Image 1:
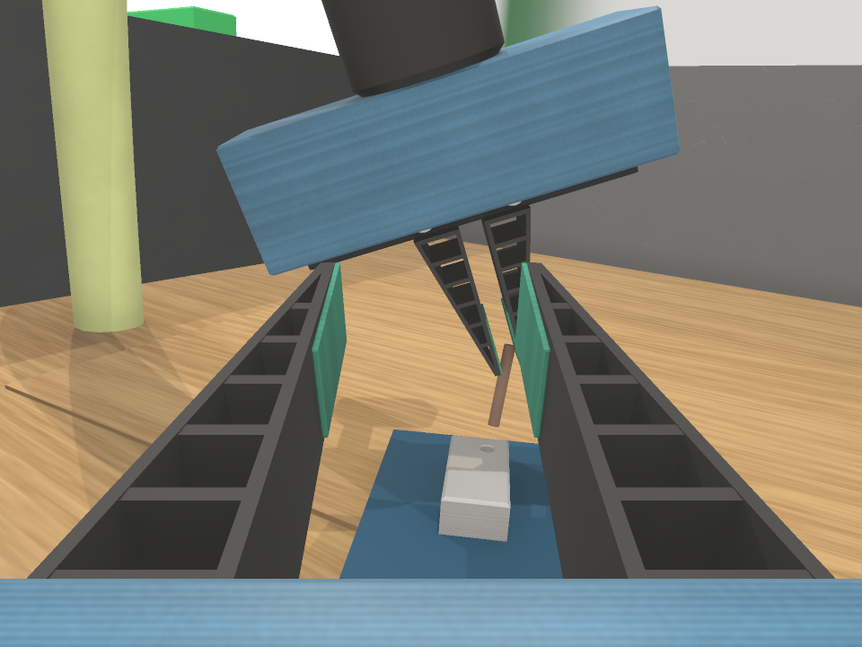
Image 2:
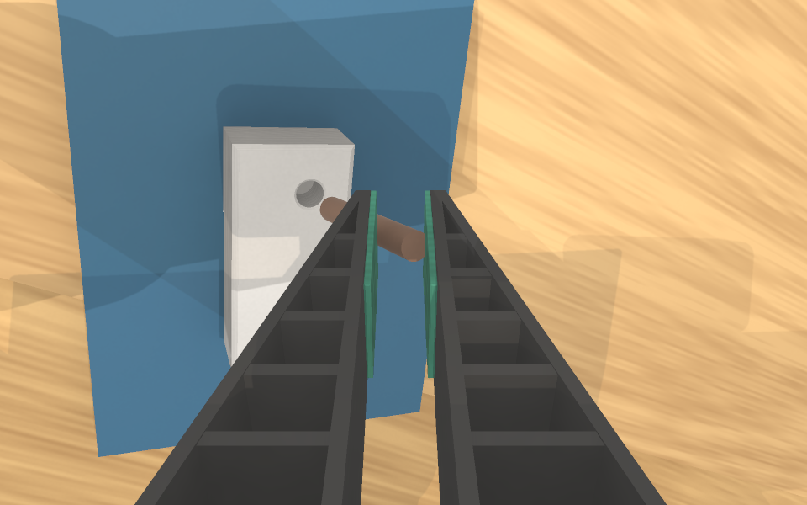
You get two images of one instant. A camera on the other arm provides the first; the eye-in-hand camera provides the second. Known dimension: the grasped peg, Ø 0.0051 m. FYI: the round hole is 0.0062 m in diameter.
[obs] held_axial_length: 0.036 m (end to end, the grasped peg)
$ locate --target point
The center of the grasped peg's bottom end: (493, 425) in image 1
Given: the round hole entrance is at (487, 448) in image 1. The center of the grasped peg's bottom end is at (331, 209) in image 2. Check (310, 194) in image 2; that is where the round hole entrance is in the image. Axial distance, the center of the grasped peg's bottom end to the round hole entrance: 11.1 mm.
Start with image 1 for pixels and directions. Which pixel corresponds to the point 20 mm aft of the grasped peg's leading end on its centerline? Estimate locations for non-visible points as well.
(502, 381)

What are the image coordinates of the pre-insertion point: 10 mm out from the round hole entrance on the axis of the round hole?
(489, 427)

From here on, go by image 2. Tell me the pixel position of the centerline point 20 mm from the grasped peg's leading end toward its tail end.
(372, 227)

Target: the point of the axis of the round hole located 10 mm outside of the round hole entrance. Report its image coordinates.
(321, 210)

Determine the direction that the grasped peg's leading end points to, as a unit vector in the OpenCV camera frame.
[-0.46, -0.22, 0.86]

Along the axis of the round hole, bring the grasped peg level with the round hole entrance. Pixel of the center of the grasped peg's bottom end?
(318, 191)

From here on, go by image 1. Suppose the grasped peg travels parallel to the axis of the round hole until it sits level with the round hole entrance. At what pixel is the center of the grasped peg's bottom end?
(491, 448)

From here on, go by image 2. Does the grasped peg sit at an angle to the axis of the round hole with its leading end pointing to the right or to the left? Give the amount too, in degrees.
7 degrees left

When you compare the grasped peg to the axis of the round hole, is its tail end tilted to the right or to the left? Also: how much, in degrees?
7 degrees right

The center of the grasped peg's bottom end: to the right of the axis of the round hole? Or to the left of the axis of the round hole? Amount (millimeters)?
2 mm right

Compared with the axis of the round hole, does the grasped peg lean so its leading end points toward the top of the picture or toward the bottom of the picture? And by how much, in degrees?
10 degrees down

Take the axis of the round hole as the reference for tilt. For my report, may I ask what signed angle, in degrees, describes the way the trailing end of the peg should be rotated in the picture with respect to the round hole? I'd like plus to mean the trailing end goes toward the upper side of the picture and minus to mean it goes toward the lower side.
-10°

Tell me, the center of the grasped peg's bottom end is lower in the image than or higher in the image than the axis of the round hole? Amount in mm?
1 mm higher

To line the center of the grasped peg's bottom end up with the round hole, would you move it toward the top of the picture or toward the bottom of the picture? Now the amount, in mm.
1 mm down
